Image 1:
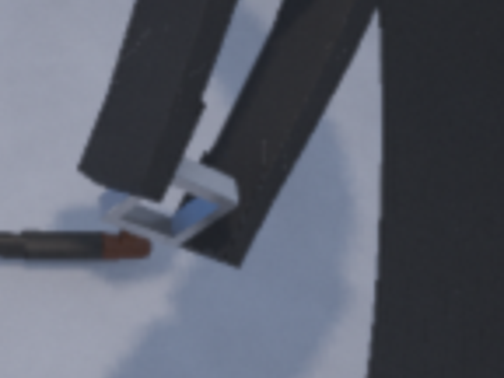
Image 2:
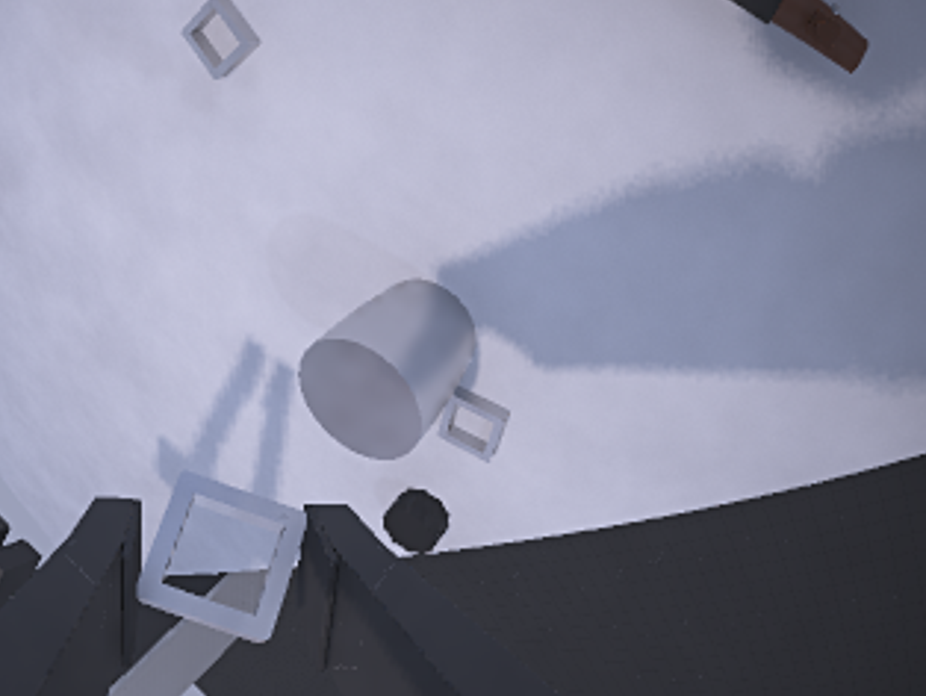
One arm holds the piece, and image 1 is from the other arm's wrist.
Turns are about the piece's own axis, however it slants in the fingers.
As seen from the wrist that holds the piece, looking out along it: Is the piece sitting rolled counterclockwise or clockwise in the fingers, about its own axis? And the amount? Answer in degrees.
clockwise, 18°
